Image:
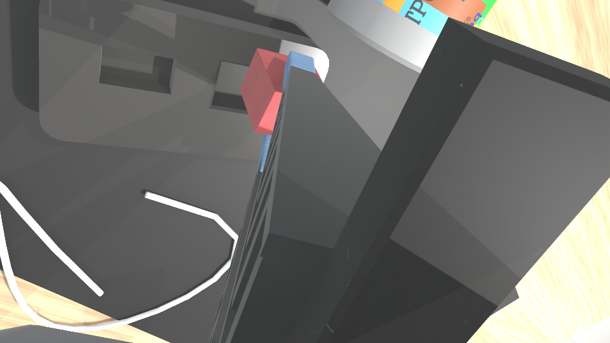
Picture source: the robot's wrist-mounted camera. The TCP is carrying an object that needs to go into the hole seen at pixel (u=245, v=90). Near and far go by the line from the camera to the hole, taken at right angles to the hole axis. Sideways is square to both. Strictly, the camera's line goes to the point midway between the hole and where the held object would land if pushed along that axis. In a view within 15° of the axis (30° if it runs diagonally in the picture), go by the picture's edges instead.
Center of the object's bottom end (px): (275, 74)
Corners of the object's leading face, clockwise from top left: (257, 47), (311, 61), (292, 98), (239, 88)
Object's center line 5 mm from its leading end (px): (279, 82)
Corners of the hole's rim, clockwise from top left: (222, 62), (279, 73), (266, 114), (211, 106)
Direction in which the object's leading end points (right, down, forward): [-0.30, -0.75, 0.59]
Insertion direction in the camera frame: [-0.32, -0.59, 0.75]

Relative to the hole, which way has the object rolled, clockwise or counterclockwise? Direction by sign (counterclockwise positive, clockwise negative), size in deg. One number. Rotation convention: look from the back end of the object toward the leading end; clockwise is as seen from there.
-3

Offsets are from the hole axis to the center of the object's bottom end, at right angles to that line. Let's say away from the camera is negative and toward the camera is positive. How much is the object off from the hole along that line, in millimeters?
+6 mm

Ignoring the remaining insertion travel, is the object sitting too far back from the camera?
No.

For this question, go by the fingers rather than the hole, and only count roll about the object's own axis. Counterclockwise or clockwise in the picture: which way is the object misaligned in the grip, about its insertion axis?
clockwise

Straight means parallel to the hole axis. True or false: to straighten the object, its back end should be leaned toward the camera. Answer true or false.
true

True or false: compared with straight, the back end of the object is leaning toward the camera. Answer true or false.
false
